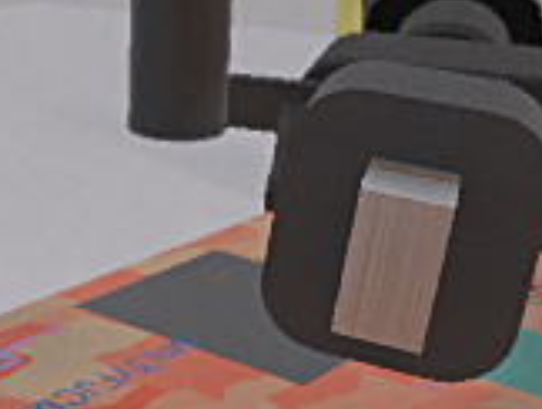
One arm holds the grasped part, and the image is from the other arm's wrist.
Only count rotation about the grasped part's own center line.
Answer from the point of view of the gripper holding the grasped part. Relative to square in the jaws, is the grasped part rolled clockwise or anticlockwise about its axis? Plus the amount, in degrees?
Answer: anticlockwise, 5 degrees

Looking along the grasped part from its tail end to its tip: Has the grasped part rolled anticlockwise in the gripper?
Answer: yes

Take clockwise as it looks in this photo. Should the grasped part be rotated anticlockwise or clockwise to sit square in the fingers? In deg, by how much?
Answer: anticlockwise, 5 degrees
